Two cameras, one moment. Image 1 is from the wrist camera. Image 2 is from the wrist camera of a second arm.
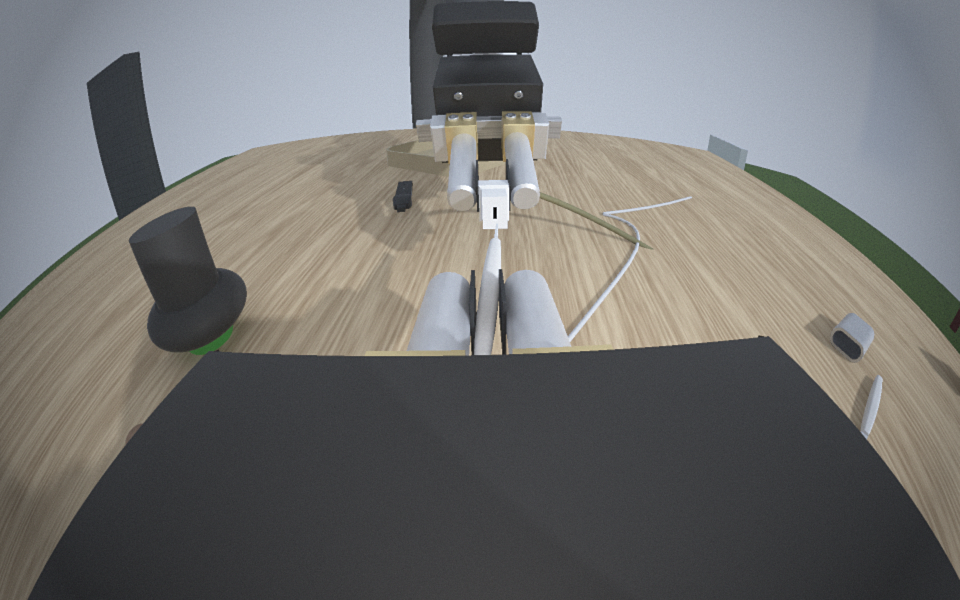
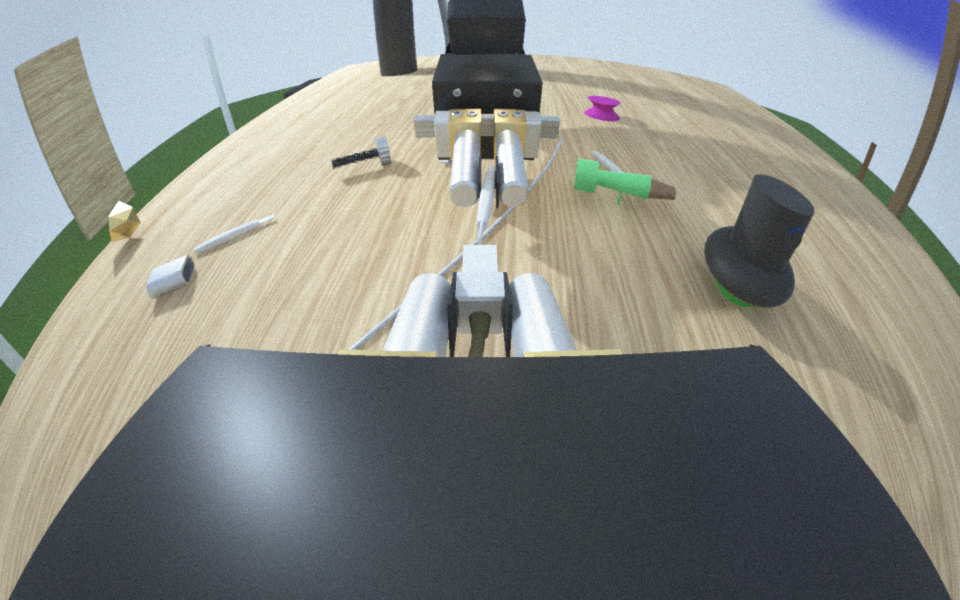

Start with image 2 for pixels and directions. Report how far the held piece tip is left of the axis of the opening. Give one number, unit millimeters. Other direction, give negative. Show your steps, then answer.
Leading end at (479, 243), opening at (480, 261)
Gap along the axis ≈ 11.9 mm
Pushed straight in, it lands at (479, 266)
Its miss has a component of 0.9 px left
Scale that way ≈ 2.99 px/mm
Offset = 0.9 / 2.99 = 0.3 mm
So: 0.3
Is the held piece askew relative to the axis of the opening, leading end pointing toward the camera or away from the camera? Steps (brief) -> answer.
Leading end at (479, 243)
50 mm back along its center line: (489, 184)
If it were straight, that would be at (479, 174)
The difference has a component of 9.5 px away from the camera
At about 1.81 px/mm, that's 9.5 / 1.81 = 5.2 mm
Its back end leans asin(5.2 / 50) = 6° that way, so its leading end points toward the camera
So: toward
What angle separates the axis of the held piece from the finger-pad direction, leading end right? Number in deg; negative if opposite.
-5
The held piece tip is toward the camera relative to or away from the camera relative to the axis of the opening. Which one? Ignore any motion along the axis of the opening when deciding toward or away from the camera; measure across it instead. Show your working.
Image 2: leading end at (479, 243), opening at (480, 261)
Image 1: leading end at (497, 228), opening at (495, 213)
Let g be the gap along the axis, d the offset away from image 2's camera, and s the offset to the right in image 2
s ≈ -0.3 mm
In image 2 it looks 6.4 mm out along the axis: 0.68 g - 0.73 d = 6.4
In image 1 it looks 6.1 mm out along the axis: 0.32 g + 0.94 d - 0.08 s = 6.1
Solving: g = 12.0 mm, d = 2.4 mm
So: away
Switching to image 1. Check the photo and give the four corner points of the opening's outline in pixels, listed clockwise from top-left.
(493, 207), (496, 207), (496, 218), (493, 218)
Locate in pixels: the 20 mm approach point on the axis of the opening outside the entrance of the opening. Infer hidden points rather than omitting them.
(496, 230)
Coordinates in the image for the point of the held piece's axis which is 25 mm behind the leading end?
(493, 263)
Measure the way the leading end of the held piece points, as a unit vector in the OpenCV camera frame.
[0.09, -0.62, 0.78]
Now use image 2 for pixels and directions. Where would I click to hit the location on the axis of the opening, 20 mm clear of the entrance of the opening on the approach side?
(480, 224)
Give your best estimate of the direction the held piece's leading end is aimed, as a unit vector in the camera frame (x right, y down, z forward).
[-0.09, 0.68, -0.72]
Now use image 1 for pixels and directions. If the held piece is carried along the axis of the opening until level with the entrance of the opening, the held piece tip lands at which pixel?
(495, 218)
